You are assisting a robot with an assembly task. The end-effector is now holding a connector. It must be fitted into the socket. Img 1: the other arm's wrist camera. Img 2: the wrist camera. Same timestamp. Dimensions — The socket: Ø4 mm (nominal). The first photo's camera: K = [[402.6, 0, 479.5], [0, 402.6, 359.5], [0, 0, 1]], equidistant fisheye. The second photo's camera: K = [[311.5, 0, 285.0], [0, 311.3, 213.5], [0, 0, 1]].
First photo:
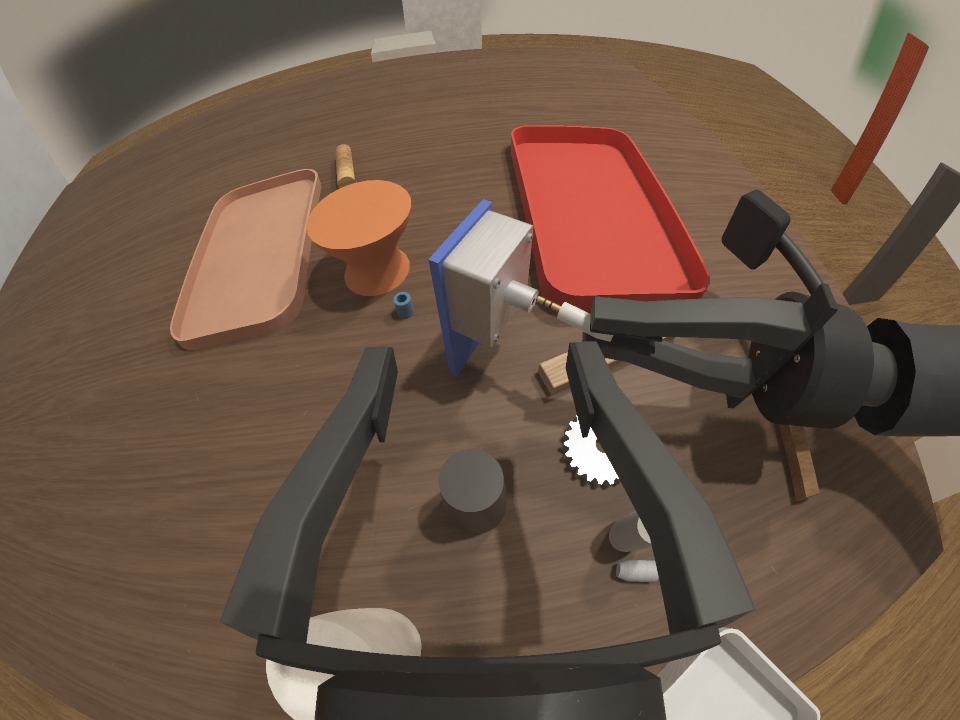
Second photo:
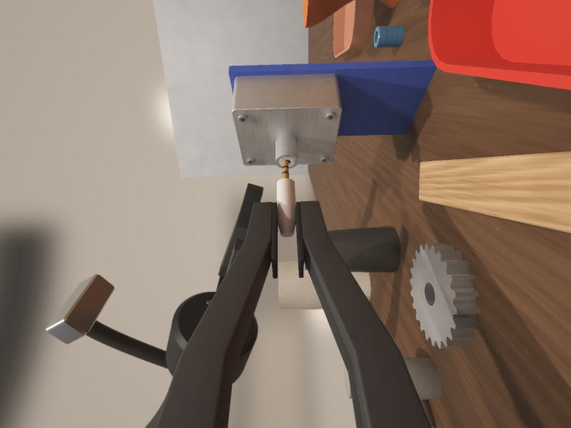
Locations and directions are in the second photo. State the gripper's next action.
Tilt the connector's back end 3° closer to the camera, pivoting on its tip. Shift the connector 0.9 mm right and 2.1 mm farther from the camera. Then slide it straight in.
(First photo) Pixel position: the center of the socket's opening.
(533, 301)
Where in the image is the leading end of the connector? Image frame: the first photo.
(537, 298)
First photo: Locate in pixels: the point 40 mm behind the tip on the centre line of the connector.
(606, 333)
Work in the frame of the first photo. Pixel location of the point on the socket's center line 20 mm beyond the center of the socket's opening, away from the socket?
(568, 316)
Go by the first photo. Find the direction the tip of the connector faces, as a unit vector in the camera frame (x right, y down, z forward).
[-0.84, -0.46, 0.29]
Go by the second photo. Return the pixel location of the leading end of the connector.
(285, 161)
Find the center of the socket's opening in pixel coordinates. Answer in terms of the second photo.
(286, 162)
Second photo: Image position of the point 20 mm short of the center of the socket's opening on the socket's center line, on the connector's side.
(287, 192)
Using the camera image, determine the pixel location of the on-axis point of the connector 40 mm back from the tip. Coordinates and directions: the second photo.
(286, 228)
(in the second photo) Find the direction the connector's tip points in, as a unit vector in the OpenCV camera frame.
[-0.02, -0.90, 0.44]
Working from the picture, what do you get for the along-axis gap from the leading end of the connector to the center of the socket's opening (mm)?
1.1 mm
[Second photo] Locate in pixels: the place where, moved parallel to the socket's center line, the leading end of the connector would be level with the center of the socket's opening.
(285, 159)
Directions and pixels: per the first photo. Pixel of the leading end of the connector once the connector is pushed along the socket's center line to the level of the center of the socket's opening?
(535, 297)
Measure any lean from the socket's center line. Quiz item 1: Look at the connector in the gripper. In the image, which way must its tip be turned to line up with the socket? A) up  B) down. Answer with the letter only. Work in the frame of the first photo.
B
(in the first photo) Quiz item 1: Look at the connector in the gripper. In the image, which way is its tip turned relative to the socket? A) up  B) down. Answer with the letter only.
A
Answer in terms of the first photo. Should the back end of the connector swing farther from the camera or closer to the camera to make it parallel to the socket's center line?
Farther
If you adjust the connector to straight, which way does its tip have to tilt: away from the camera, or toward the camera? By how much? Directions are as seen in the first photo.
Toward the camera, 2 degrees
